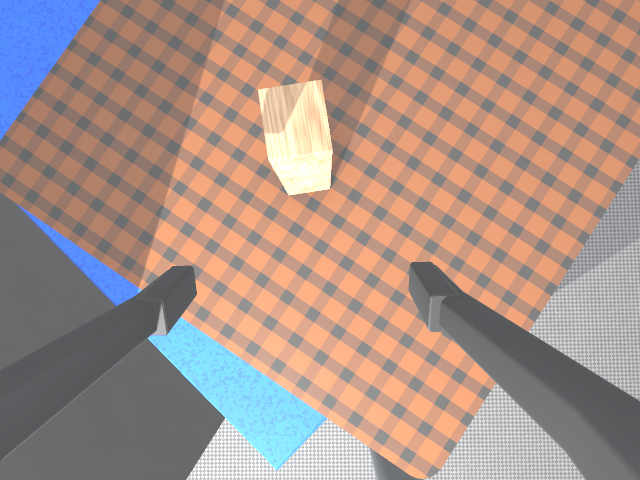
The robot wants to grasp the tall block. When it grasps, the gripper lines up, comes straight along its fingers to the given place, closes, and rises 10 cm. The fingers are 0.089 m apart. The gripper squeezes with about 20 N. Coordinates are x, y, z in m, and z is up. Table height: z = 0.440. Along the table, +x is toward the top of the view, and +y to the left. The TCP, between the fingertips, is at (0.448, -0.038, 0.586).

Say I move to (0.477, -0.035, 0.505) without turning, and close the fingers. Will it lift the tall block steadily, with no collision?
No
